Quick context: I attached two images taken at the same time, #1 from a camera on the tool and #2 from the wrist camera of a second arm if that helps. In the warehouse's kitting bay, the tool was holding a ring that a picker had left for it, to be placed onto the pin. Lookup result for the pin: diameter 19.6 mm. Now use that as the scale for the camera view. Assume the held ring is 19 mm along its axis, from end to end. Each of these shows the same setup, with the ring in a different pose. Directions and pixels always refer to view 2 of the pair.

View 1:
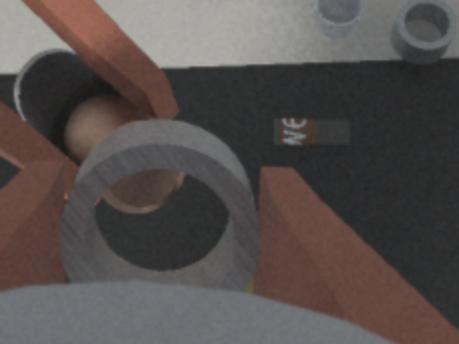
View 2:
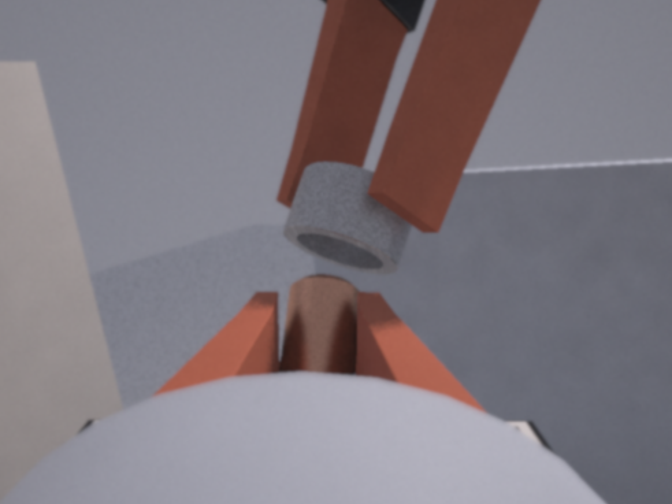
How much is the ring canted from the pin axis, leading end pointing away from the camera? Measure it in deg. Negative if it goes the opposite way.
14

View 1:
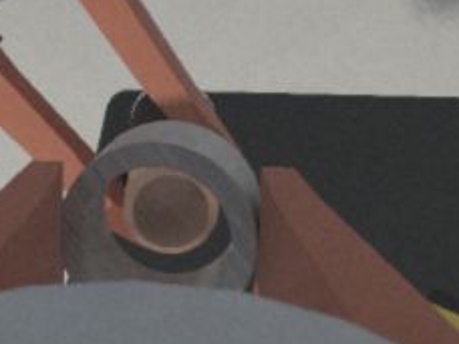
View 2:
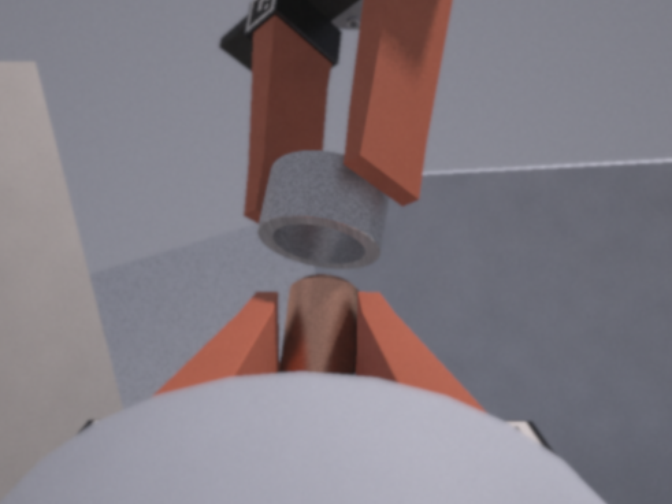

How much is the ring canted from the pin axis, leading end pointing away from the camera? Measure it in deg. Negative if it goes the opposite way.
7

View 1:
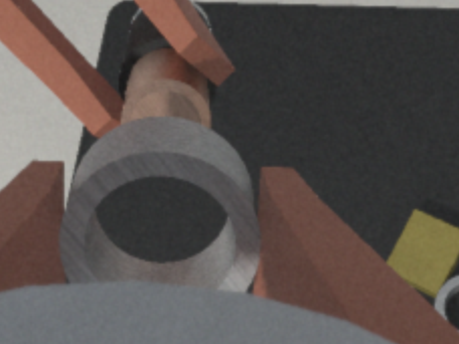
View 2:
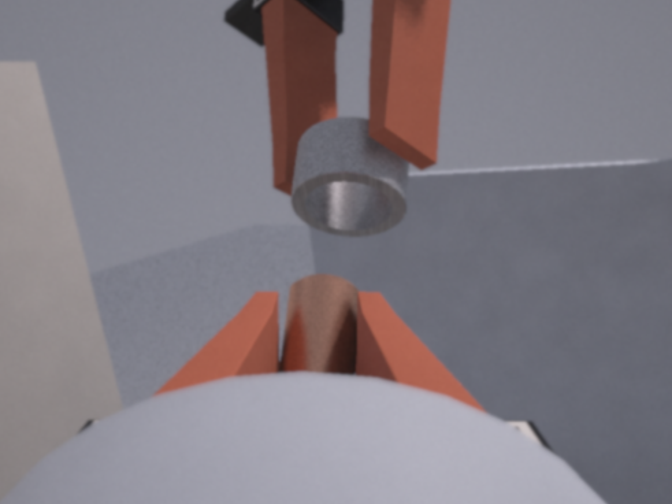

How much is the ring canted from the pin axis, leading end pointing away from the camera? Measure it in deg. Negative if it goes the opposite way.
0

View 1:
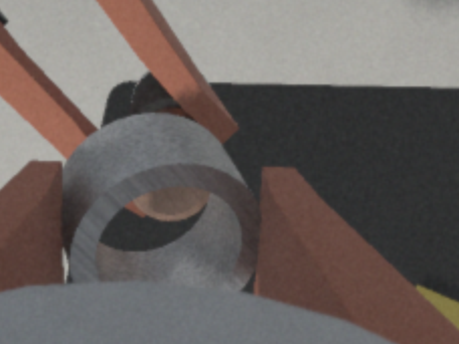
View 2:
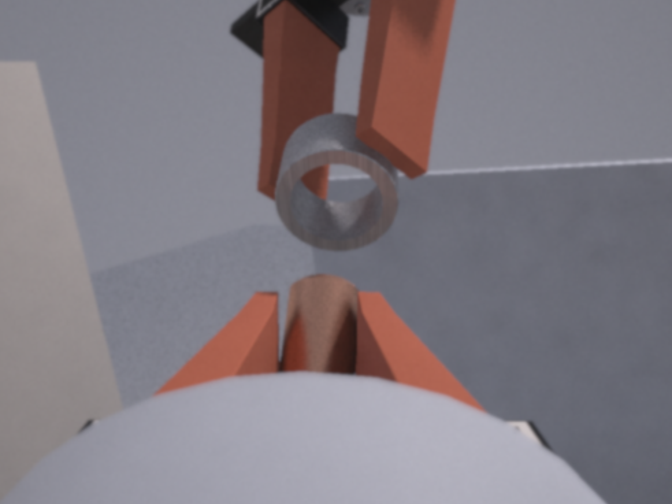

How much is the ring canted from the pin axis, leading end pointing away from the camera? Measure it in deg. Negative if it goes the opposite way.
-21
